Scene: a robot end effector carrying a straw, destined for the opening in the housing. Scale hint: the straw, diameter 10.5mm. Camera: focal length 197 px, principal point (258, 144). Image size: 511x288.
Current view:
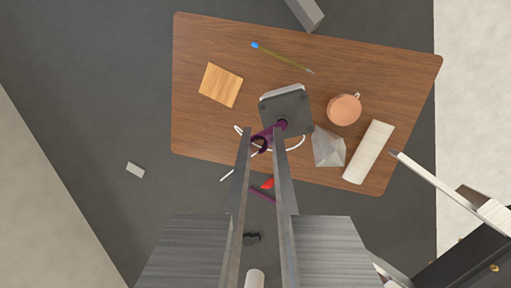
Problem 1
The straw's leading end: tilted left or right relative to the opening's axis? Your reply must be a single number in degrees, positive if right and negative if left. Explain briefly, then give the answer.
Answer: Leading end at (282, 125)
50 mm back along its center line: (275, 130)
If it were straight, that would be at (281, 139)
The difference has a component of 6.1 px left
At about 1.22 px/mm, that's 6.1 / 1.22 = 5.0 mm
Its rear end leans asin(5.0 / 50) = 6° that way, so its leading end points right
Answer: 6
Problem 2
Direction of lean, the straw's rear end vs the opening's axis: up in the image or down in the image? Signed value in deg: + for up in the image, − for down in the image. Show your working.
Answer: Leading end at (282, 125)
50 mm back along its center line: (275, 130)
If it were straight, that would be at (281, 139)
The difference has a component of 8.5 px up in the image
At about 1.17 px/mm, that's 8.5 / 1.17 = 7.3 mm
Its rear end leans asin(7.3 / 50) = 8° that way, so its leading end points down in the image
Answer: 8
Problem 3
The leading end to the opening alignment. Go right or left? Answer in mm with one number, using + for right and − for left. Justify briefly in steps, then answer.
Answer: Leading end at (282, 125), opening at (282, 124)
Gap along the axis ≈ 5.6 mm
Pushed straight in, it lands at (282, 124)
Its miss has a component of 0.1 px right
Scale that way ≈ 0.92 px/mm
Offset = 0.1 / 0.92 = 0.1 mm
Answer: -0.1
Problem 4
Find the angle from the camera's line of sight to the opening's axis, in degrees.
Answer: 13 degrees
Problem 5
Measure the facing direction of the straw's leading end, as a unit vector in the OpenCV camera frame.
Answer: [0.22, -0.18, 0.96]
